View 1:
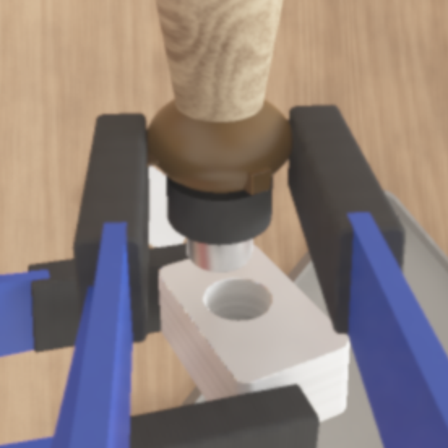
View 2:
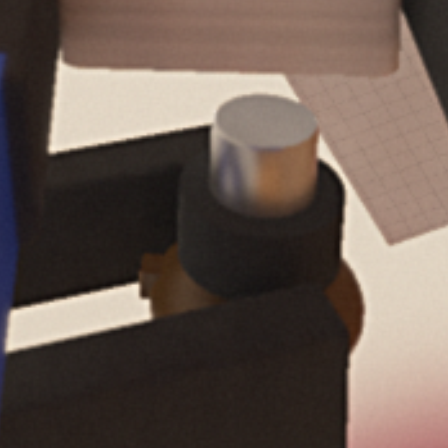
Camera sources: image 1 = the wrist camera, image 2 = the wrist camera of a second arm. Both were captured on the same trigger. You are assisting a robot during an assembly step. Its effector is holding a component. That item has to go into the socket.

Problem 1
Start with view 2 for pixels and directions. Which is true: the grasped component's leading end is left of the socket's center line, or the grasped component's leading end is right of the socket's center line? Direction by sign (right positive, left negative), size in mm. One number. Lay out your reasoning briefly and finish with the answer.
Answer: Tip at (265, 119), socket at (249, 28)
Gap along the axis ≈ 11.2 mm
Pushed straight in, it lands at (265, 40)
Its miss has a component of 15.3 px right
Scale that way ≈ 7.96 px/mm
Offset = 15.3 / 7.96 = 1.9 mm
So: 1.9
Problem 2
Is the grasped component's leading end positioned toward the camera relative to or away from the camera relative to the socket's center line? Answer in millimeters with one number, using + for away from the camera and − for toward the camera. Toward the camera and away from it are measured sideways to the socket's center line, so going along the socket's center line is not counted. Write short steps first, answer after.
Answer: View 2: tip at (265, 119), socket at (249, 28)
View 1: tip at (219, 253), socket at (238, 298)
Let g be the gap along the axis, d the offset away from view 2's camera, and s the offset to the right in view 2
s ≈ 1.9 mm
In view 2 it looks 11.5 mm out along the axis: 0.89 g - 0.45 d = 11.5
In view 1 it looks -3.9 mm across the axis (right is positive): 0.9 d - 0.44 s = -3.9
Solving: g = 11.2 mm, d = -3.4 mm
So: -3.4
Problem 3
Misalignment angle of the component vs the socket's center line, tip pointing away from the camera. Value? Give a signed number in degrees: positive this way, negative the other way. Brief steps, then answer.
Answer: Tip at (265, 119)
20 mm back along its center line: (258, 253)
If it were straight, that would be at (266, 252)
The difference has a component of 0.6 px toward the camera
At about 4.82 px/mm, that's 0.6 / 4.82 = 0.1 mm
Its back end leans asin(0.1 / 20) = 0° that way
So: 0
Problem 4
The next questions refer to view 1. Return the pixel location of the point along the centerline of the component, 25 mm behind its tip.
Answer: (219, 148)
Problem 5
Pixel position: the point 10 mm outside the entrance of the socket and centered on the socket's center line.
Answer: (237, 258)
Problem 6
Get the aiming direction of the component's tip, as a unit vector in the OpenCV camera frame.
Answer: [0.03, 0.92, 0.40]
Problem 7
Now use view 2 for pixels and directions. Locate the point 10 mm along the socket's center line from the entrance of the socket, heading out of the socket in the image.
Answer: (250, 97)
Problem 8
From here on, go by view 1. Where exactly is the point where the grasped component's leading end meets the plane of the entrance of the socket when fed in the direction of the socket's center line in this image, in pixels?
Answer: (220, 297)
